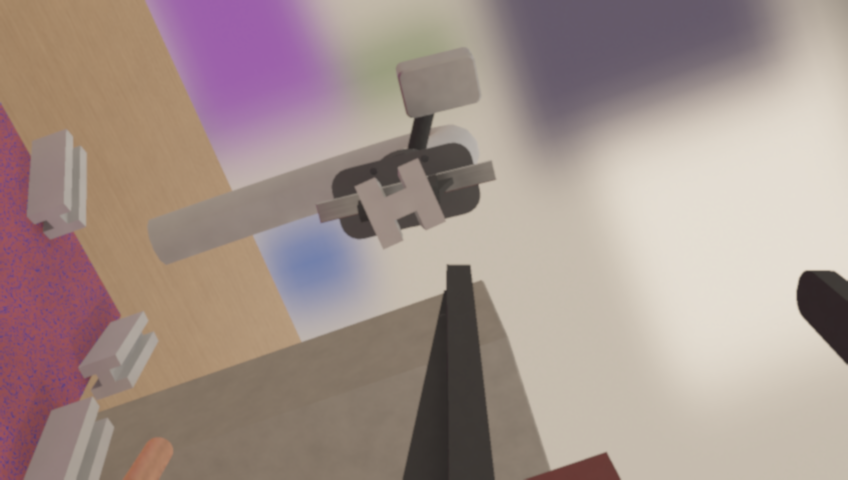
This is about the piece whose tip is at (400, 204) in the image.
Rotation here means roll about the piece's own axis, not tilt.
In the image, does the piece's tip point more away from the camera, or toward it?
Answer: toward
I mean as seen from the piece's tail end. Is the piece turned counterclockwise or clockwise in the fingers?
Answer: clockwise
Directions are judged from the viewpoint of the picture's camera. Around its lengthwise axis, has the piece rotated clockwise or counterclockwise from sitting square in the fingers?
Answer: counterclockwise
